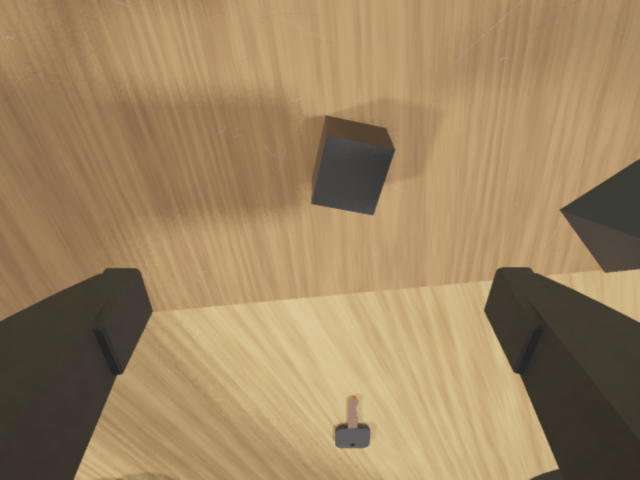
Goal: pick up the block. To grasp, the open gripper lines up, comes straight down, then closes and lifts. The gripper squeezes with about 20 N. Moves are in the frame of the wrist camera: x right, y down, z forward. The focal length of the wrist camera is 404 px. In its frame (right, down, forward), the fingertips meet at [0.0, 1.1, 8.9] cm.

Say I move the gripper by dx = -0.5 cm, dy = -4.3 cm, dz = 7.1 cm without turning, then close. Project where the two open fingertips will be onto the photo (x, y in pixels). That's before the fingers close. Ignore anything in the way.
[213, 158] and [402, 158]

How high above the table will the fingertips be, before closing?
0.5 cm

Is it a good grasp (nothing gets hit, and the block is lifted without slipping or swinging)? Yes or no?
Yes

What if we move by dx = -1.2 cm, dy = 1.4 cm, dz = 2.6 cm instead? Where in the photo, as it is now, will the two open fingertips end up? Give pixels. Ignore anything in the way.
[143, 329] and [407, 328]

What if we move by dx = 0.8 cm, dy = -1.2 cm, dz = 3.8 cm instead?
[226, 238] and [465, 238]
